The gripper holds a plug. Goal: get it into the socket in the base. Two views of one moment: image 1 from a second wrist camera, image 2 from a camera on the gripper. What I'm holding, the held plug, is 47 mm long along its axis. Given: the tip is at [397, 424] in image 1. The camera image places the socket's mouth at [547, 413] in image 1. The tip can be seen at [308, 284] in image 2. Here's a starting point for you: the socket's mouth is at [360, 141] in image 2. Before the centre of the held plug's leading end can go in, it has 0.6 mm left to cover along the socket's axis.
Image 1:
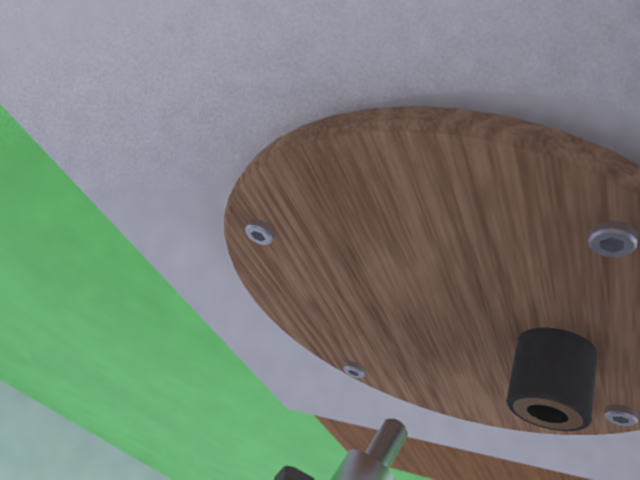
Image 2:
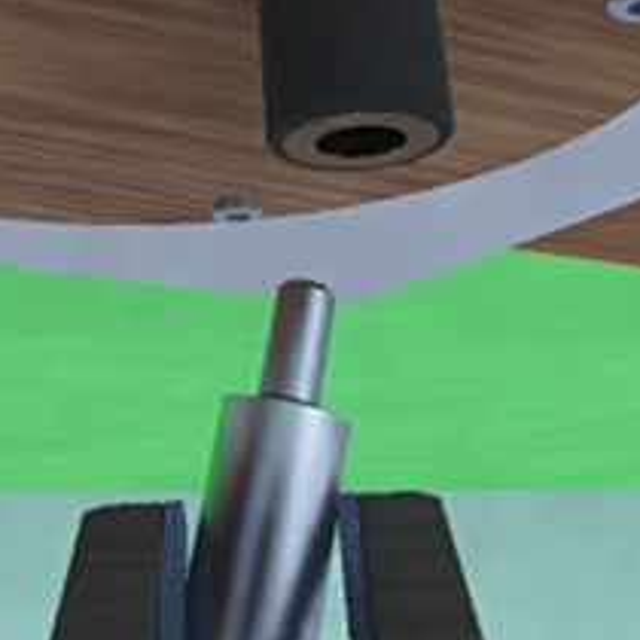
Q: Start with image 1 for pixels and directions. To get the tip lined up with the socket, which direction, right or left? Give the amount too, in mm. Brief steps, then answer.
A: Tip at [397, 424], socket at [547, 413]
Gap along the axis ≈ 0.6 mm
Pushed straight in, it lands at [398, 421]
Its miss has a component of 140.5 px left
Scale that way ≈ 5.76 px/mm
Offset = 140.5 / 5.76 = 24.4 mm
Answer: 24.4 mm right

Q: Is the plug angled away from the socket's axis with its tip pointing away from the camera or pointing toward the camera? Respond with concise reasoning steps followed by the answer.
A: Tip at [397, 424]
10 mm back along its center line: [374, 465]
If it were straight, that would be at [383, 472]
The difference has a component of 2.2 px toward the camera
At about 1.48 px/mm, that's 2.2 / 1.48 = 1.5 mm
Its back end leans asin(1.5 / 10) = 9° that way, so its tip points away from the camera
Answer: away

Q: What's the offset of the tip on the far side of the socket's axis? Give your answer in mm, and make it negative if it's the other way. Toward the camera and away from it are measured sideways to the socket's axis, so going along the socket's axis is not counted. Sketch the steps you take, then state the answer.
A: Image 1: tip at [397, 424], socket at [547, 413]
Image 2: tip at [308, 284], socket at [360, 141]
Let g be the gap along the axis, d the offset away from image 1's camera, and s the offset to the right in image 1
s ≈ -24.4 mm
In image 1 it looks 9.3 mm out along the axis: 0.92 g + 0.4 d + 0.06 s = 9.3
In image 2 it looks -6.1 mm across the axis (right is positive): 0.56 d + 0.83 s = -6.1
Solving: g = 0.7 mm, d = 25.3 mm
Answer: 25.3

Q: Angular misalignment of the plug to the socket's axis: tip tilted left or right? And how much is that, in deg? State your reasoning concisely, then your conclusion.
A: Tip at [397, 424]
10 mm back along its center line: [374, 465]
If it were straight, that would be at [383, 472]
The difference has a component of 10.1 px left
At about 5.15 px/mm, that's 10.1 / 5.15 = 2.0 mm
Its back end leans asin(2.0 / 10) = 12° that way, so its tip points right
Answer: 12 degrees right
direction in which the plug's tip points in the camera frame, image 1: [0.55, -0.60, 0.58]
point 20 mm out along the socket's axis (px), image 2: [395, 471]
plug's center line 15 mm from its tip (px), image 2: [277, 460]
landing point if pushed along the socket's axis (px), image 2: [307, 277]
